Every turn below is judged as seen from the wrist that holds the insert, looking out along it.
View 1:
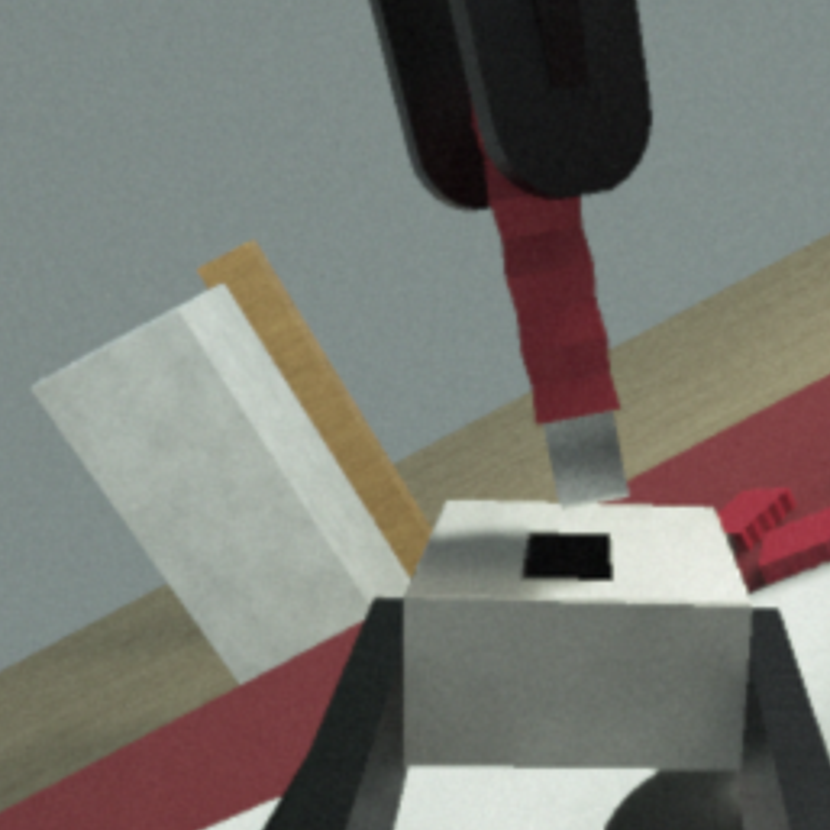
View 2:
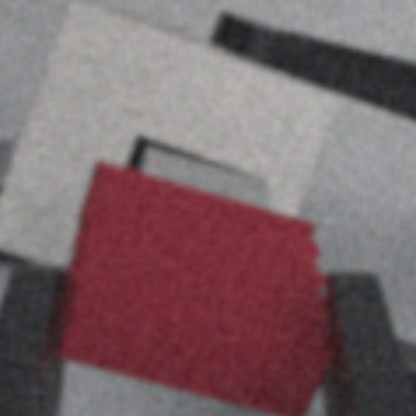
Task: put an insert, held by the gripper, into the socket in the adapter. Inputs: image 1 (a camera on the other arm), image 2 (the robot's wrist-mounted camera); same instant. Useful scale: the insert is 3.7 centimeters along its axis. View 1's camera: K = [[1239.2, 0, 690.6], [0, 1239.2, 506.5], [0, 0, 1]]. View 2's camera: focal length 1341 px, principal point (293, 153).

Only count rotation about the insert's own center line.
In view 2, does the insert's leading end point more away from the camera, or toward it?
away
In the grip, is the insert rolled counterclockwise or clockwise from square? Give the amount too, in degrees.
16.2° clockwise
